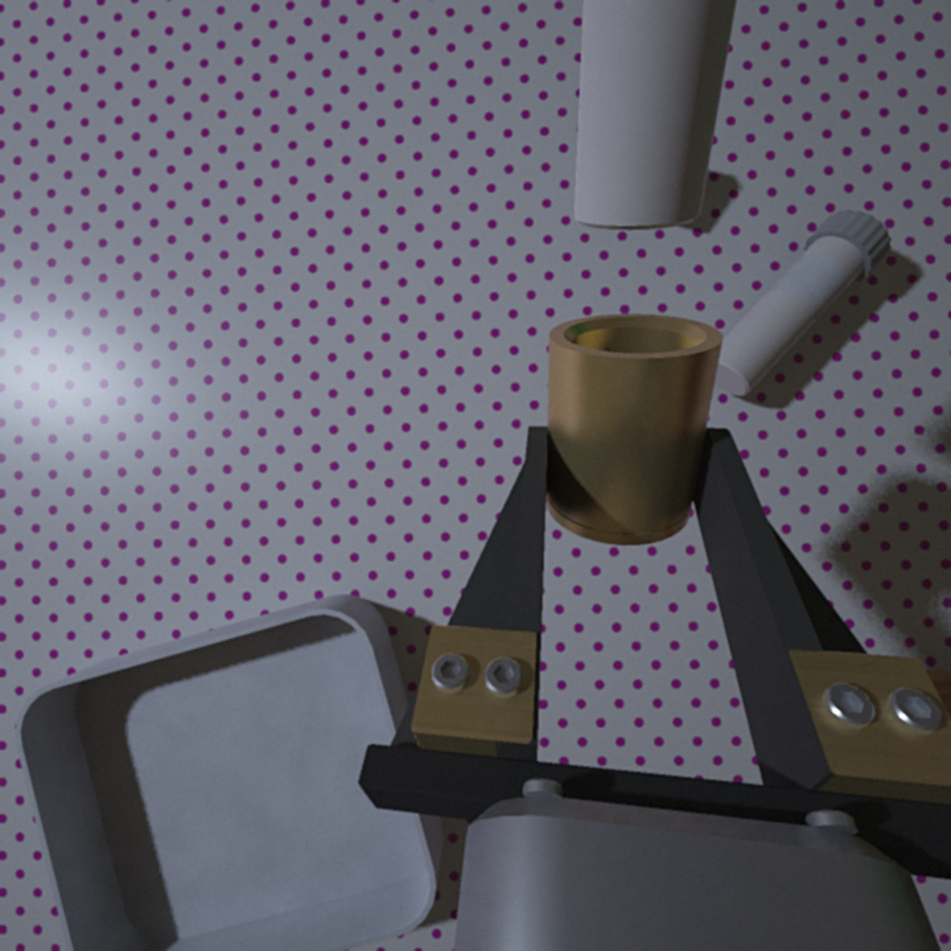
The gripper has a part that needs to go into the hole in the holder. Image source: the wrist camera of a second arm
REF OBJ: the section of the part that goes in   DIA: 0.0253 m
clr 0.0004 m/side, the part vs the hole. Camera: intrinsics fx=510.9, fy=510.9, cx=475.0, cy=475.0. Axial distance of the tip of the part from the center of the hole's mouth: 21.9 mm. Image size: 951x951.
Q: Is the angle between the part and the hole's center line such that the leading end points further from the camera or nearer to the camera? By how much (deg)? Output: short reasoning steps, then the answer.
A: Leading end at (635, 220)
30 mm back along its center line: (654, 32)
If it were straight, that would be at (651, 35)
The difference has a component of 3.0 px nearer to the camera
At about 1.23 px/mm, that's 3.0 / 1.23 = 2.4 mm
Its tail end leans asin(2.4 / 30) = 5° that way, so its leading end points further from the camera
Final answer: Further, 5°
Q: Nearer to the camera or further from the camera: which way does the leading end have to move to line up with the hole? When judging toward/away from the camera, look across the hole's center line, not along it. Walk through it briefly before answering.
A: Leading end at (635, 220), hole at (632, 333)
Gap along the axis ≈ 21.9 mm
Pushed straight in, it lands at (625, 325)
Its miss has a component of 7.5 px further from the camera
Scale that way ≈ 1.14 px/mm
Offset = 7.5 / 1.14 = 6.6 mm
Final answer: Nearer
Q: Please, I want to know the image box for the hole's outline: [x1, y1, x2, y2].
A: [572, 318, 696, 350]
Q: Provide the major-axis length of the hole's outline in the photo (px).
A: 123 px
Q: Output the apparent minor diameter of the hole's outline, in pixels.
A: 32 px
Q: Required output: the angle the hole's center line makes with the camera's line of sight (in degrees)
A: 75°
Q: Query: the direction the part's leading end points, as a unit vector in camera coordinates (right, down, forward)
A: [0.06, 0.82, 0.57]
